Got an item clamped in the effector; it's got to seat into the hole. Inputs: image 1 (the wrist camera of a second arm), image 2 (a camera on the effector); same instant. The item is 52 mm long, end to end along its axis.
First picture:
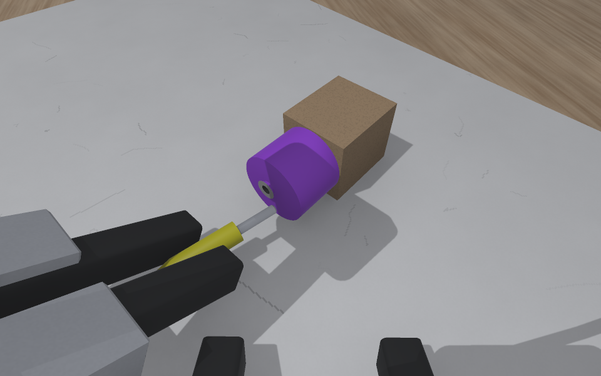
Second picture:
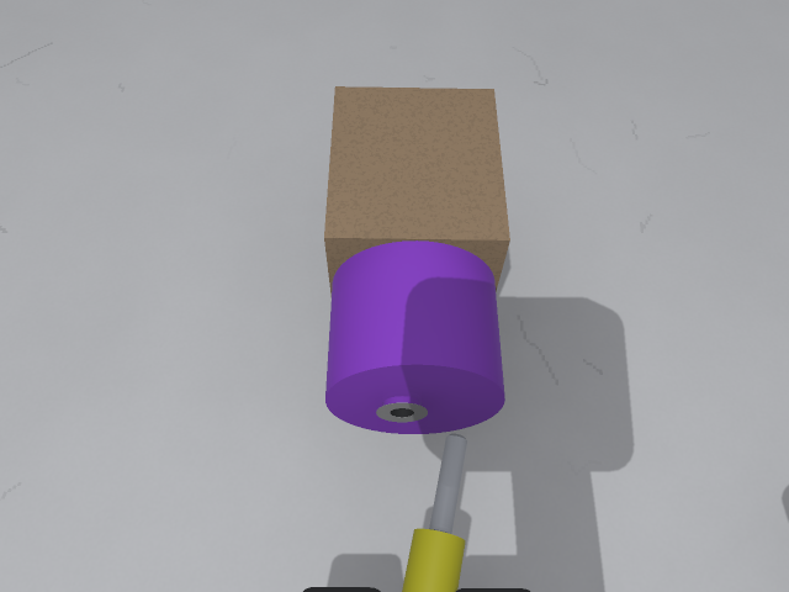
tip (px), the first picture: (274, 208)
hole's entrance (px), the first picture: (265, 189)
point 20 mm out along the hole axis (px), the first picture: (231, 217)
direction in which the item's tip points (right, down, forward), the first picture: [0.81, -0.49, 0.32]
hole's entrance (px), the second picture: (402, 412)
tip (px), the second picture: (457, 436)
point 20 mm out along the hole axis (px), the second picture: (402, 521)
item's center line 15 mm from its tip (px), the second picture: (442, 518)
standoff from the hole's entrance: 4.6 mm
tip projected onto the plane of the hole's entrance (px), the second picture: (456, 412)
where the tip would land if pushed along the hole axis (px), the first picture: (282, 201)
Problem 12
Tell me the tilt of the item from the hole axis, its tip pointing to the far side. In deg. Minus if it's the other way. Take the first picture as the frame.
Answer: -9
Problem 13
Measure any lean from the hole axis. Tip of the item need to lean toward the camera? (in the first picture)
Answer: No
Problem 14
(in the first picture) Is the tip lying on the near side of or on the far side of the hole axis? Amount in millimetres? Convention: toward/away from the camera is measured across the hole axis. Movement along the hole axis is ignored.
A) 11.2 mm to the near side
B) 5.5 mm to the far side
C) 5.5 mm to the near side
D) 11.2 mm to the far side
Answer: C
